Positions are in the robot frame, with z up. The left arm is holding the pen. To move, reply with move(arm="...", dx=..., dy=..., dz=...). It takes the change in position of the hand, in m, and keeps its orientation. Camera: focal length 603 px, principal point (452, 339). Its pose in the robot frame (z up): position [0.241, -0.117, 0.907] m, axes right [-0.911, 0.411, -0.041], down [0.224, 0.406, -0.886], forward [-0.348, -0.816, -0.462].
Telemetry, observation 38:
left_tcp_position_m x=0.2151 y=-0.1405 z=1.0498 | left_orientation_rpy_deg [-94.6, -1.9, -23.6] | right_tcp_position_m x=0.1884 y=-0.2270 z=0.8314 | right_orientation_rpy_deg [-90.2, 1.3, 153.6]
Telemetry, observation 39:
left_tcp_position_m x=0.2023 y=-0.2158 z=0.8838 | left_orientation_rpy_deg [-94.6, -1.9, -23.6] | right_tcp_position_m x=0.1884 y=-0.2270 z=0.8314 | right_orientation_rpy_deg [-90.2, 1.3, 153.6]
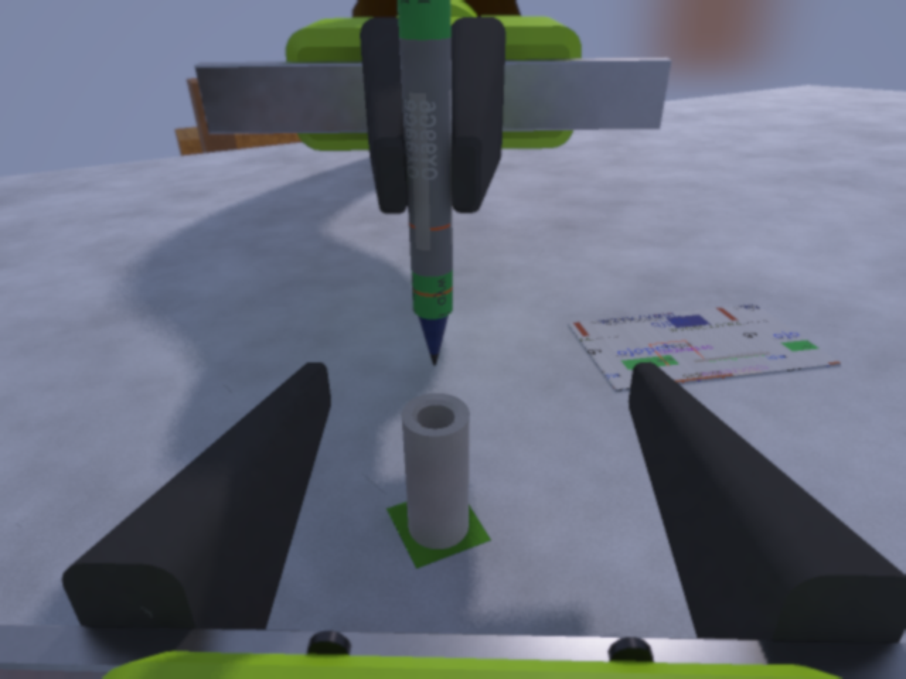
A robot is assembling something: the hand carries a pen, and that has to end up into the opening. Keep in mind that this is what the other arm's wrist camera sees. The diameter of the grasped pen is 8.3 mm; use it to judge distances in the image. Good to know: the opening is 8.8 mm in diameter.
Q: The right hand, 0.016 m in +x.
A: move(arm="right", dx=0.0160, dy=0.0000, dz=0.0000)

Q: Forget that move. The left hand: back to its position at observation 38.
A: move(arm="left", dx=0.0128, dy=0.0753, dz=0.1660)

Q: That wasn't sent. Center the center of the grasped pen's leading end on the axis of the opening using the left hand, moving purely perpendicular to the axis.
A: move(arm="left", dx=0.0000, dy=-0.0001, dz=0.0000)
